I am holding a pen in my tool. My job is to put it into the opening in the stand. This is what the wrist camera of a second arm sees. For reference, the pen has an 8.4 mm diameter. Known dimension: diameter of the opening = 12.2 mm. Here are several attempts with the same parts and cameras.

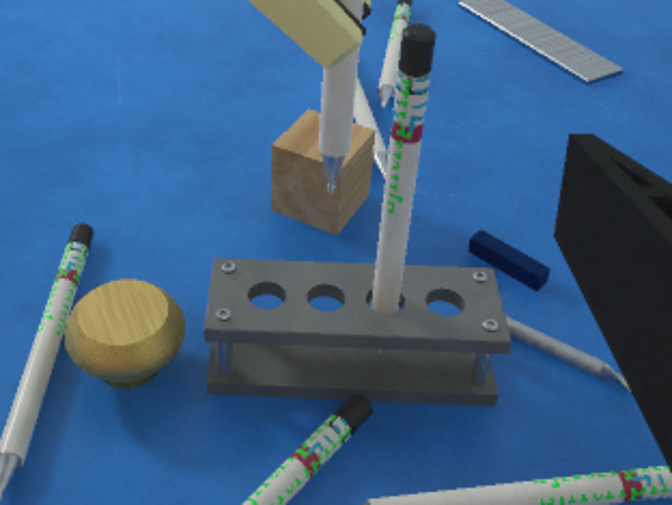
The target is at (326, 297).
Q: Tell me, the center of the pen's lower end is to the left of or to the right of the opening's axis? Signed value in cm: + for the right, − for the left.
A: -0.08
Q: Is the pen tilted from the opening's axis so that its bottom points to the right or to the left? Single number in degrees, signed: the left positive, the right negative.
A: 0
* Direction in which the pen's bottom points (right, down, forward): [-0.01, 0.82, 0.58]

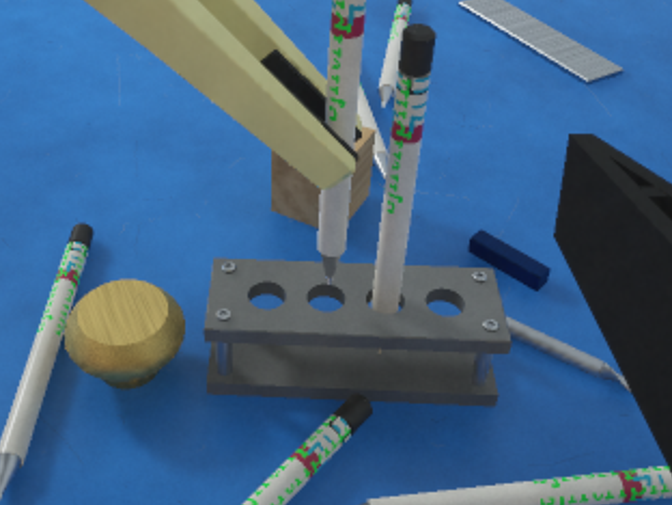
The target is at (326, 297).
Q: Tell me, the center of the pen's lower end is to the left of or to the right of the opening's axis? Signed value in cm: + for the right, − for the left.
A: +0.05
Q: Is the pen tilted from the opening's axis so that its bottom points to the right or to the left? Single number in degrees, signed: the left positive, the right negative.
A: 0
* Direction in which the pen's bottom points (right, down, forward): [0.00, 0.81, 0.58]

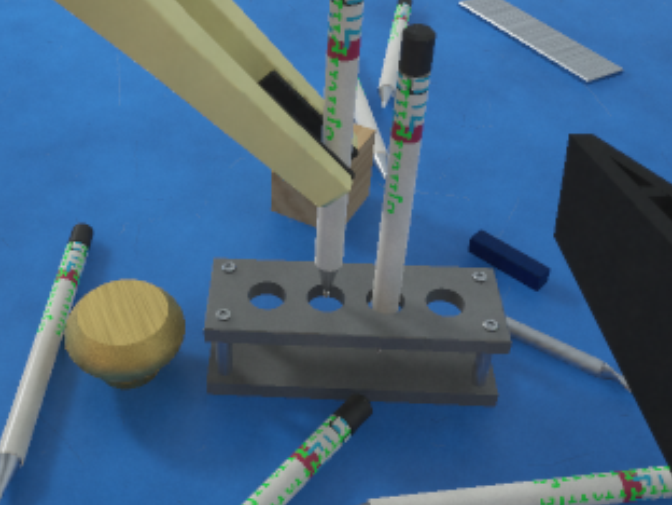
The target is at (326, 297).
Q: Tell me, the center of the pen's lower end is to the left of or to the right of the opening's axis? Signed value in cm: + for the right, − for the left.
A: 0.00
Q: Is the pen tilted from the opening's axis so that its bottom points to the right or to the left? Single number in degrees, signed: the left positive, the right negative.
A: 0
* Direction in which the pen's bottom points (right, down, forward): [0.00, 0.81, 0.58]

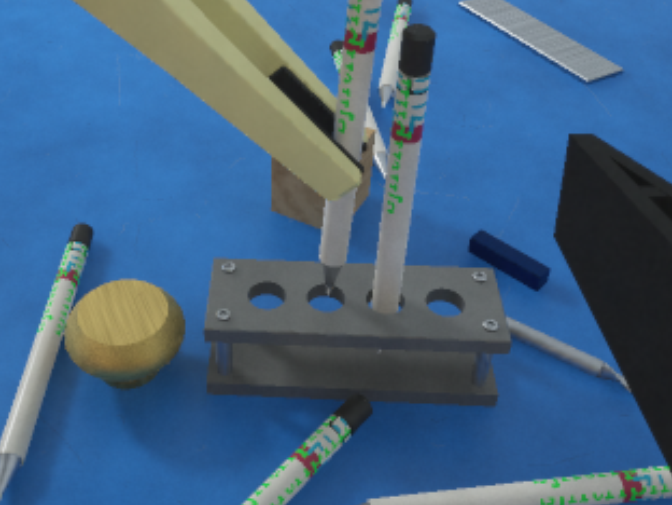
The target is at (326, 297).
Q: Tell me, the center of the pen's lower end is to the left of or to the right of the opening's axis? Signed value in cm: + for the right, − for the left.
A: +0.06
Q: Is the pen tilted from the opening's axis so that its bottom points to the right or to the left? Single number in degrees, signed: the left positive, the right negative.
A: +2
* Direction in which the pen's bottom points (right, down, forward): [-0.05, 0.83, 0.56]

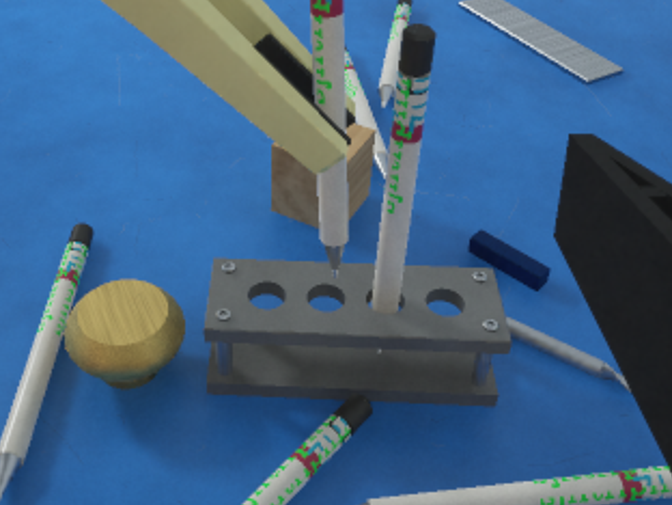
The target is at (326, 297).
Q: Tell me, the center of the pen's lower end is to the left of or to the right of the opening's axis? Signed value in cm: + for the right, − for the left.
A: +0.24
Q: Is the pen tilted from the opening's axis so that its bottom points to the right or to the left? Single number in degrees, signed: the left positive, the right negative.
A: -5
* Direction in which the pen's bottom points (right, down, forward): [0.07, 0.85, 0.53]

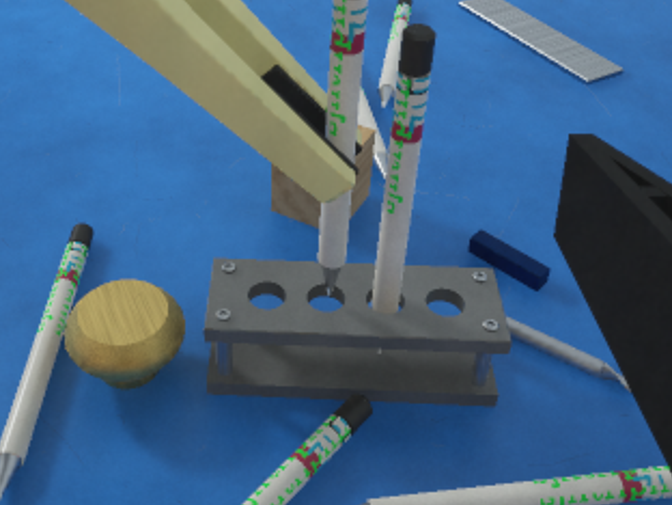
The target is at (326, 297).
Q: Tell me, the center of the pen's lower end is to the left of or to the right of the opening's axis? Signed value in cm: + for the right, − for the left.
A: +0.09
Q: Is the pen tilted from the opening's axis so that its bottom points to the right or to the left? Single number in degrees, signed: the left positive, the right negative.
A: 0
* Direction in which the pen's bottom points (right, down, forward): [0.00, 0.81, 0.58]

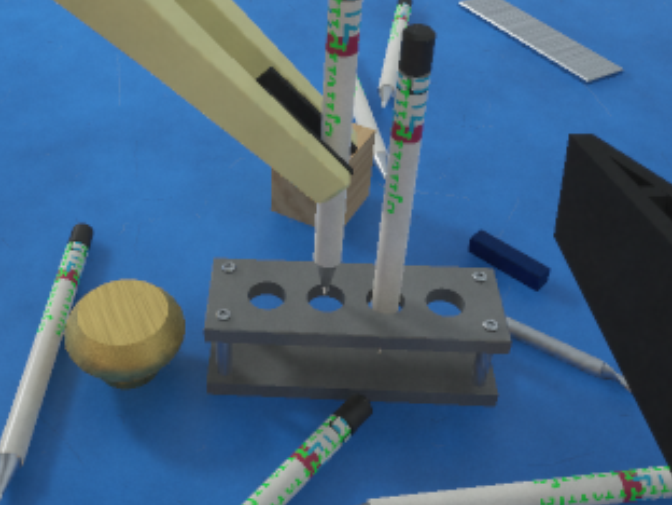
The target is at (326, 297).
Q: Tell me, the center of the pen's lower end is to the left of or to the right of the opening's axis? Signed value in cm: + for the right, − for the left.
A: -0.04
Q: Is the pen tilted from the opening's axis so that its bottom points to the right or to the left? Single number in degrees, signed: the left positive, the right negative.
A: 0
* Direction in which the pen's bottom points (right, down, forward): [0.00, 0.81, 0.58]

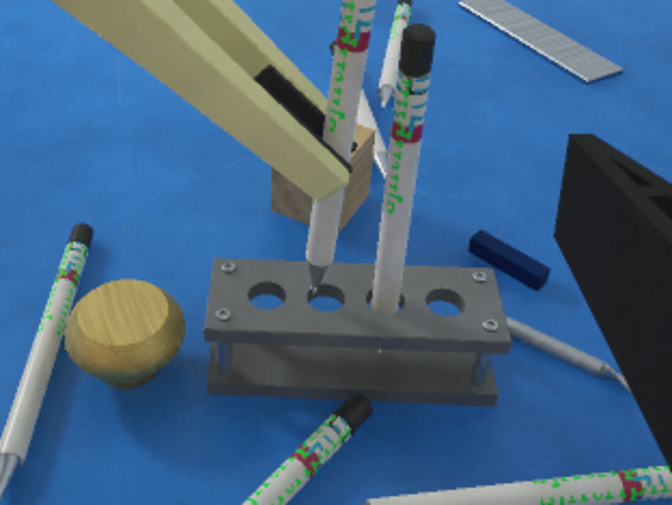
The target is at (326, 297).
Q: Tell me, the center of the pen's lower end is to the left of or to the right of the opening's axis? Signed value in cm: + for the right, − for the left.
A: -0.39
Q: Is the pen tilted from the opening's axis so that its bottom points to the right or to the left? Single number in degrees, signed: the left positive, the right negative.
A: +4
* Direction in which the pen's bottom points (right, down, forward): [-0.07, 0.82, 0.57]
